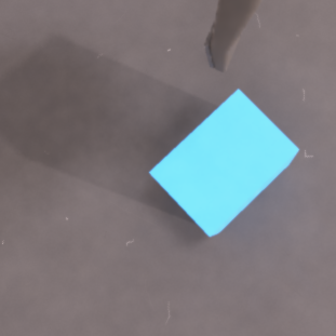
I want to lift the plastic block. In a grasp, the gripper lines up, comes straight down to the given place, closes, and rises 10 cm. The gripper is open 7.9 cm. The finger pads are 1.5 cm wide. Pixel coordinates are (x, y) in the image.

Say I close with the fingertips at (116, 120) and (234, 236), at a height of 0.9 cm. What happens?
It's held firmly, and lifts cleanly.
